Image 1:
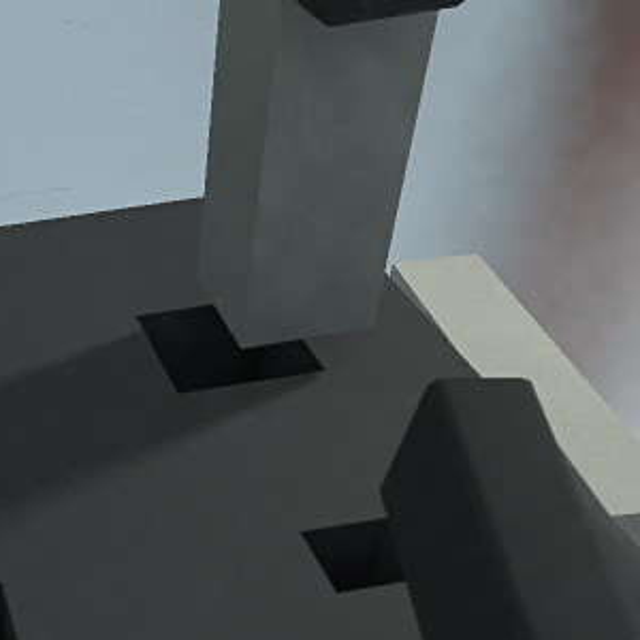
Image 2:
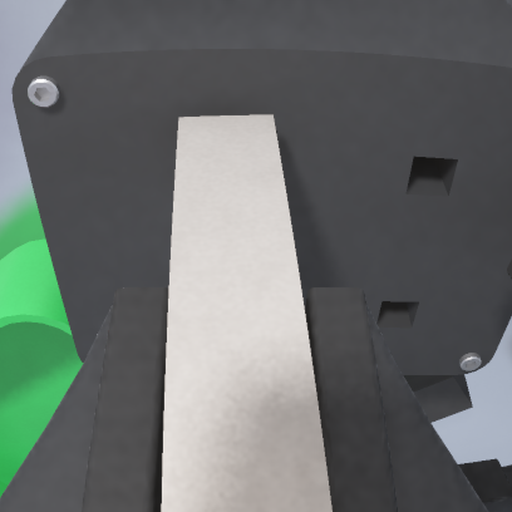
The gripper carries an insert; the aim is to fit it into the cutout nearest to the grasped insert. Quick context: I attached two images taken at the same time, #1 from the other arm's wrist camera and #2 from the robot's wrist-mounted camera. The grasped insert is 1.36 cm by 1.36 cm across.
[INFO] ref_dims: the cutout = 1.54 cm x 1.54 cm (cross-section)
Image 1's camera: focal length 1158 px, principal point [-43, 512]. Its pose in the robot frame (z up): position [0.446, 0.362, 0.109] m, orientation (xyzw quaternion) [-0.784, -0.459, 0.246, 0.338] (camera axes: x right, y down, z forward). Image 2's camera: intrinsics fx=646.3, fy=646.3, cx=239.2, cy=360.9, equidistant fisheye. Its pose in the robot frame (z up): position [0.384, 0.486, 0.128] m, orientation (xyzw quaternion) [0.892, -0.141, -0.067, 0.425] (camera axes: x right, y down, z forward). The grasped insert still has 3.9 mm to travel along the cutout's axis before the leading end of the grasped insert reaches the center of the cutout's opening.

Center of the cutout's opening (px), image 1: [226, 342]
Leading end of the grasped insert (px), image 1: [282, 301]
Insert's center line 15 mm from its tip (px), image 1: [301, 166]
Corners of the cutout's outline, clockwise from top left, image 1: [135, 315], [270, 295], [326, 370], [178, 394]
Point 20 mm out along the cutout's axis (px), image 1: [242, 161]
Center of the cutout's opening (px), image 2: [227, 170]
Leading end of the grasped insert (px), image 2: [226, 154]
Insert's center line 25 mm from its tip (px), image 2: [232, 265]
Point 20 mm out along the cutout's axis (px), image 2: [226, 251]
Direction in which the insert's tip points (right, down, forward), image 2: [-0.04, -0.78, 0.63]
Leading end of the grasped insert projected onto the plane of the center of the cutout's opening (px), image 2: [226, 141]
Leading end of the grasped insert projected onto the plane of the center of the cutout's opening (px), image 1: [278, 333]
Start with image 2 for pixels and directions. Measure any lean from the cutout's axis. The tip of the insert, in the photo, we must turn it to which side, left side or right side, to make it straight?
right
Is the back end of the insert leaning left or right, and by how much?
Right, 2°
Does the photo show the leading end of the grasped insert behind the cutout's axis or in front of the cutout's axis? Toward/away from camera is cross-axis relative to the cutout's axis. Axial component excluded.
In front
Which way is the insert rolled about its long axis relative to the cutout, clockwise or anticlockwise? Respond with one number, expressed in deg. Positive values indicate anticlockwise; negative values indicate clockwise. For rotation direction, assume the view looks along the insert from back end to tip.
0
